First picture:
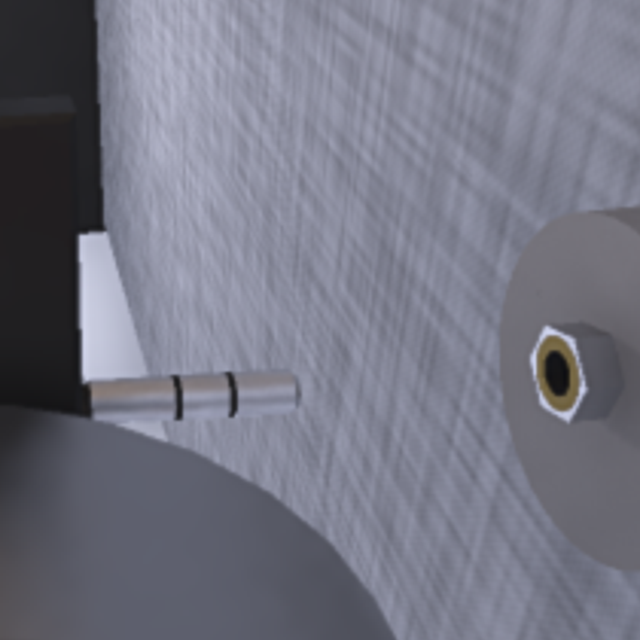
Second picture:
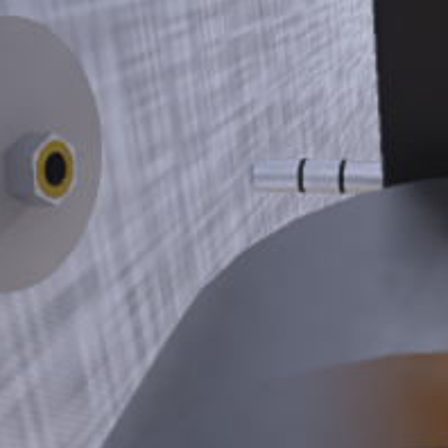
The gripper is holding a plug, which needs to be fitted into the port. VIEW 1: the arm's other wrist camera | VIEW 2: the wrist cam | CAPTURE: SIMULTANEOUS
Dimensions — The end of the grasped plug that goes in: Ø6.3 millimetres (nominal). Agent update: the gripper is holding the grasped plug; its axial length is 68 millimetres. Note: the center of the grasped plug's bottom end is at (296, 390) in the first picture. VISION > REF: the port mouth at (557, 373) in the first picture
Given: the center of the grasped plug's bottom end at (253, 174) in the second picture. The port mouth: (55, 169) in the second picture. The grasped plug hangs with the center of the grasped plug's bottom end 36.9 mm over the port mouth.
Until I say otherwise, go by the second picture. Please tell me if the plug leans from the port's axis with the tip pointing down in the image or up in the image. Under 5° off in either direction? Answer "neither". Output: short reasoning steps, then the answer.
Tip at (253, 174)
20 mm back along its center line: (360, 176)
If it were straight, that would be at (360, 173)
The difference has a component of 3.2 px down in the image
At about 5.32 px/mm, that's 3.2 / 5.32 = 0.6 mm
Its tail end leans asin(0.6 / 20) = 2° that way, so its tip points up in the image
=> neither
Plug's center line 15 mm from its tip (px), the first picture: (189, 396)
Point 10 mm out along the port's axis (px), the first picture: (486, 380)
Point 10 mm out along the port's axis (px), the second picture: (108, 168)
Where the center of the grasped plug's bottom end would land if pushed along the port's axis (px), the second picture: (57, 176)
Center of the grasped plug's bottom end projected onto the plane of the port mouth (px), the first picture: (559, 364)

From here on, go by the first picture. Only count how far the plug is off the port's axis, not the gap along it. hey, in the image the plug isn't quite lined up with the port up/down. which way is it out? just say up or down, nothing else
up

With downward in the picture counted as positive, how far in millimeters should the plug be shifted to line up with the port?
+1.2 mm

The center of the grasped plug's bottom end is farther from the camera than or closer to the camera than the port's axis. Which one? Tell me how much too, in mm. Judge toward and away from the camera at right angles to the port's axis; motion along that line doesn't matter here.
0.9 mm closer

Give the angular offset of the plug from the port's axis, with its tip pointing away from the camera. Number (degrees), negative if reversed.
1
